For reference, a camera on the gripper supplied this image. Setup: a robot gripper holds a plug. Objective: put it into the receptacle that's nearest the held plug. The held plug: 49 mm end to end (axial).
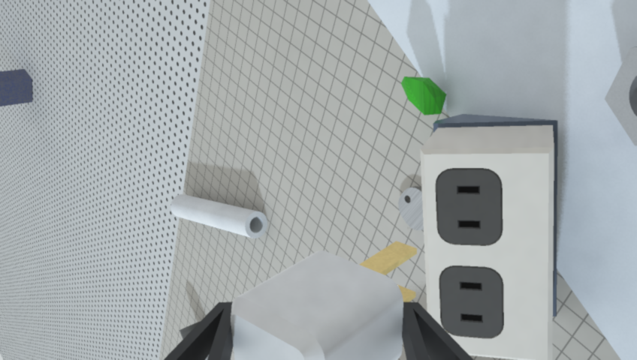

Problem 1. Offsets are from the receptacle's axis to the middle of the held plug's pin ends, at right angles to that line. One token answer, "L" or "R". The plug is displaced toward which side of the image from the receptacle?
L
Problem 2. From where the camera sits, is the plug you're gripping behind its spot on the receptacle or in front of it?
In front
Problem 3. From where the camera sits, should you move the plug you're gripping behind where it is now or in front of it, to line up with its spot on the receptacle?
Behind
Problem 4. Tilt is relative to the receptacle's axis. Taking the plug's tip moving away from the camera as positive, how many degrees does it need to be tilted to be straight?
14°
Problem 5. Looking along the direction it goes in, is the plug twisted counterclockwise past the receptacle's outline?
No.
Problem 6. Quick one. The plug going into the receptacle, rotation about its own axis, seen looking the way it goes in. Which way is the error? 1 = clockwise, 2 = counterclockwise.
1
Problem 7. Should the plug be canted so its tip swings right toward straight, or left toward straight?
Left
